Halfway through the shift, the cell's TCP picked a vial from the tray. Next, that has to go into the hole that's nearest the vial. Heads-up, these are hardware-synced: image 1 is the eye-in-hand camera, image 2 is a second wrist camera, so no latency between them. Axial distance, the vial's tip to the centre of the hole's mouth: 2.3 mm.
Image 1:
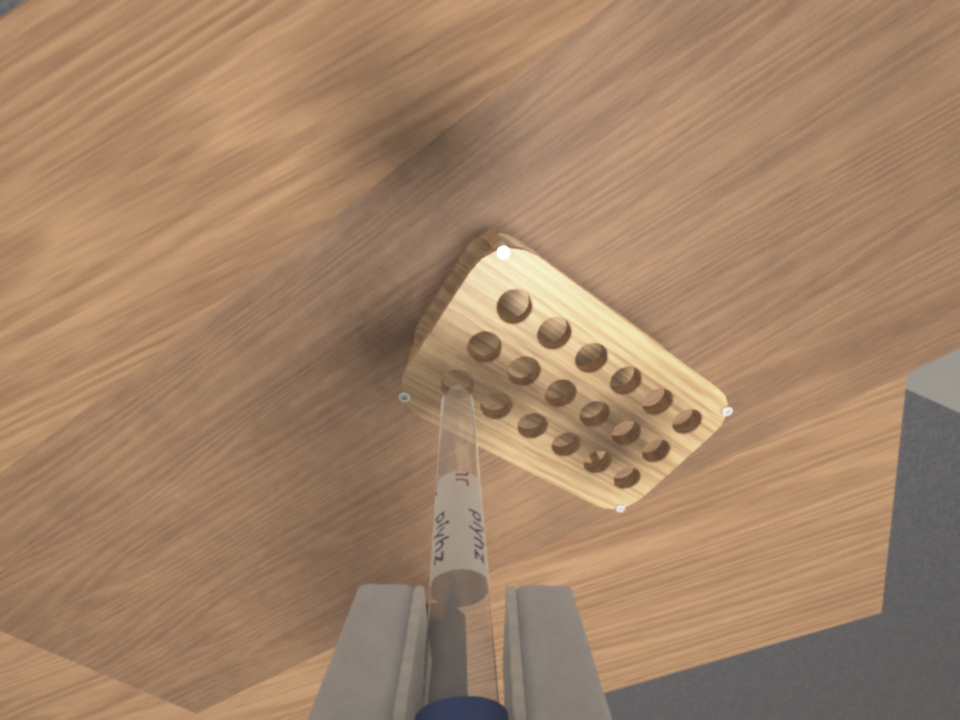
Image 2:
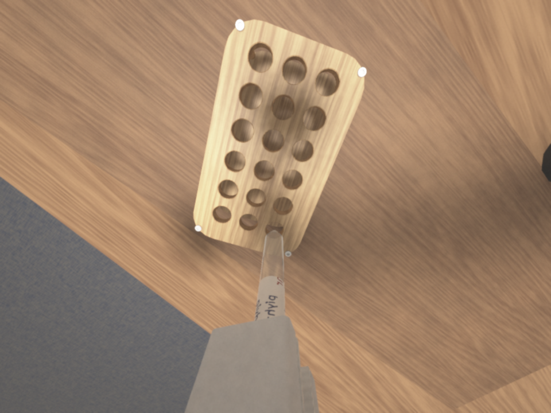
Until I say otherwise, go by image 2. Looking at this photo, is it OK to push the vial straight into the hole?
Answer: Yes. It's lined up and straight, so push it straight in.
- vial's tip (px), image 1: (457,387)
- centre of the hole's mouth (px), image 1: (457,384)
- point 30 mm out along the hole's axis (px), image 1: (457,430)
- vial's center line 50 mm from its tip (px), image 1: (458,480)
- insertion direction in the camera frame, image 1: [-0.06, -0.43, 0.90]
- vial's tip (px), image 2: (274,231)
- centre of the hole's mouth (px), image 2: (274,230)
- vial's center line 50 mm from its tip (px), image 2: (271,282)
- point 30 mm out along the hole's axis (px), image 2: (273,254)
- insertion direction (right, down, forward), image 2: [0.02, -0.37, 0.93]
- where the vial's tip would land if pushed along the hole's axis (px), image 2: (274,230)
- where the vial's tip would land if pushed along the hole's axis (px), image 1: (457,384)
